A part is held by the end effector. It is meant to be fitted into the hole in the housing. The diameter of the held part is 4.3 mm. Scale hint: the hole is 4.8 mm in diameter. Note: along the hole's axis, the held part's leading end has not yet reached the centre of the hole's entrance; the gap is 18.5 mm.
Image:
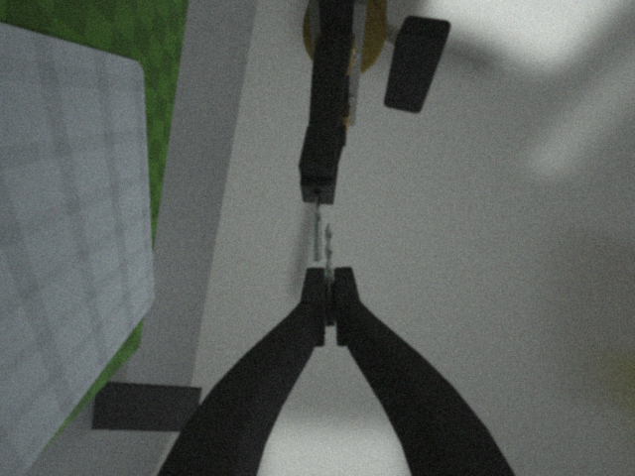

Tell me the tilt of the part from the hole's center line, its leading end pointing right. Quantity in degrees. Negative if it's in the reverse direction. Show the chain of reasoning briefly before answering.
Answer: Leading end at (328, 225)
50 mm back along its center line: (330, 316)
If it were straight, that would be at (330, 319)
The difference has a component of 0.1 px left
At about 2.24 px/mm, that's 0.1 / 2.24 = 0.0 mm
Its back end leans asin(0.0 / 50) = 0° that way
Answer: 0
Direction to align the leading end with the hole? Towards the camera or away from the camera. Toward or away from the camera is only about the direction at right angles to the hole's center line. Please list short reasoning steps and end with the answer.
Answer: Leading end at (328, 225), hole at (317, 191)
Gap along the axis ≈ 18.5 mm
Pushed straight in, it lands at (328, 199)
Its miss has a component of 7.9 px away from the camera
Scale that way ≈ 1.06 px/mm
Offset = 7.9 / 1.06 = 7.5 mm
Answer: Towards
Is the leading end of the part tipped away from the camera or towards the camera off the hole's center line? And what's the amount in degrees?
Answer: 6° away
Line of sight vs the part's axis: 53°
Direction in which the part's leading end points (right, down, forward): [0.00, -0.80, 0.60]
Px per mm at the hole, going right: 1.7
